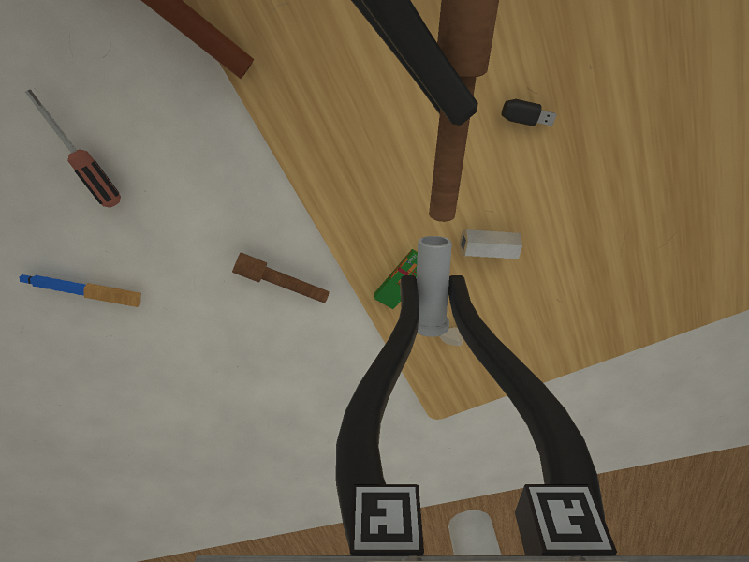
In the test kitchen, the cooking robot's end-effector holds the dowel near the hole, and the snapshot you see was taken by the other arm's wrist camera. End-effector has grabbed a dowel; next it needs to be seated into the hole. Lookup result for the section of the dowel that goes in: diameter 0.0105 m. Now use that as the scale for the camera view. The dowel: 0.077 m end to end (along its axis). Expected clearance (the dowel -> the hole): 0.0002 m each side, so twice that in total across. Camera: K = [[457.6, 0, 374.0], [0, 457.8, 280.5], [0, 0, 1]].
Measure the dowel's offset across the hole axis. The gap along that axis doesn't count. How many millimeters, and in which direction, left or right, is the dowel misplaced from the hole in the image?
2.2 mm, right

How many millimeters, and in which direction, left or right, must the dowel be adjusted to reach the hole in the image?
2.2 mm, left

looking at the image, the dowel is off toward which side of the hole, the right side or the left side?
the right side

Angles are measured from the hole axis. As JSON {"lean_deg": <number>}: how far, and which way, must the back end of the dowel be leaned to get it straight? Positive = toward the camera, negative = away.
{"lean_deg": -15}

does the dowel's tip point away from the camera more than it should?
yes

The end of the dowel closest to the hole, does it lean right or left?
It leans left.

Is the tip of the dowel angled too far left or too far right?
Too far left

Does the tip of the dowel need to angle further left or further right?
Further right
